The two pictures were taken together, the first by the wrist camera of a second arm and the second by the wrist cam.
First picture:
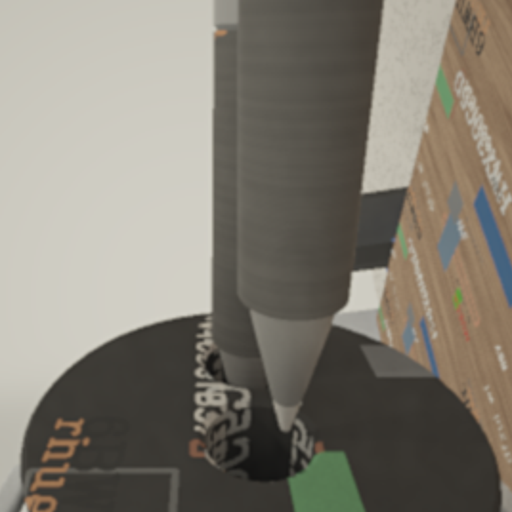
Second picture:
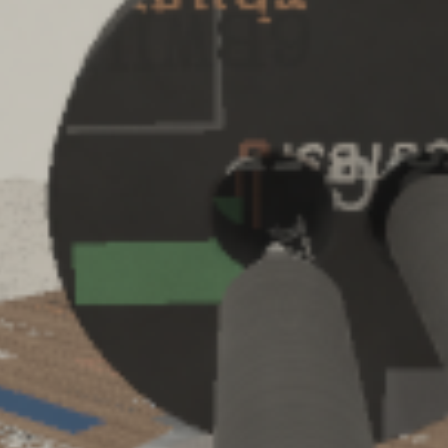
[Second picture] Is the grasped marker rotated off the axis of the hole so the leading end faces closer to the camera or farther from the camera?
Farther
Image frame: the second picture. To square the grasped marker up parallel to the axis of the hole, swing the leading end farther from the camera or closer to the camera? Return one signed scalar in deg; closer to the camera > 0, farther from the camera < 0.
2.4
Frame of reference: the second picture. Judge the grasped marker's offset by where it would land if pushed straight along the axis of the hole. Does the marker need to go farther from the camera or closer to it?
Closer to the camera, by 4.9 mm.
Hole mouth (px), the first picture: (259, 435)
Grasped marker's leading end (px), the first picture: (285, 427)
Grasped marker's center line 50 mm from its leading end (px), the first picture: (299, 171)
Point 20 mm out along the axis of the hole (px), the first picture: (264, 348)
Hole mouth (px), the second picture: (273, 217)
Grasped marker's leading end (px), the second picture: (276, 248)
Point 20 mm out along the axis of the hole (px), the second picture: (283, 261)
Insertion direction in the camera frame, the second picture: [-0.03, -0.30, 0.95]
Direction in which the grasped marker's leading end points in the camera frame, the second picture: [0.02, -0.27, 0.96]
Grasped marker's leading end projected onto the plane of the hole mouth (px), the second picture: (275, 244)
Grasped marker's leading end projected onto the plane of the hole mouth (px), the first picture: (284, 434)
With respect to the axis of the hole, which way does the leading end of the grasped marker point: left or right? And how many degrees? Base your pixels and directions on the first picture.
Right, 1.4 deg
